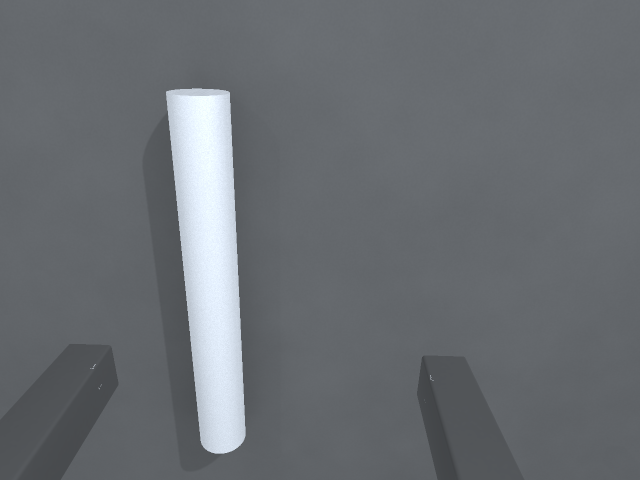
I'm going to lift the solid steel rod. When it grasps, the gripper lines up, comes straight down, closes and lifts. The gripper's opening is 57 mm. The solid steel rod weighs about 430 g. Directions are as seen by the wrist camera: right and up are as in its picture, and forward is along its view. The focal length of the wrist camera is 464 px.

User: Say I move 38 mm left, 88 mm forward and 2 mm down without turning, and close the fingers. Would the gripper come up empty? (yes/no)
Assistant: yes

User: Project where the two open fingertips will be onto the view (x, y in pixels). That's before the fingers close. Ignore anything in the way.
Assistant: (118, 307) and (269, 312)

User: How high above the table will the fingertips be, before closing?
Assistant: 26 mm

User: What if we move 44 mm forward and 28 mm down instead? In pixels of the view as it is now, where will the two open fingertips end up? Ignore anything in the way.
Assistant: (184, 420) and (385, 427)

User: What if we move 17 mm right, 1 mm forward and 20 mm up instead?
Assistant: (204, 259) and (505, 268)
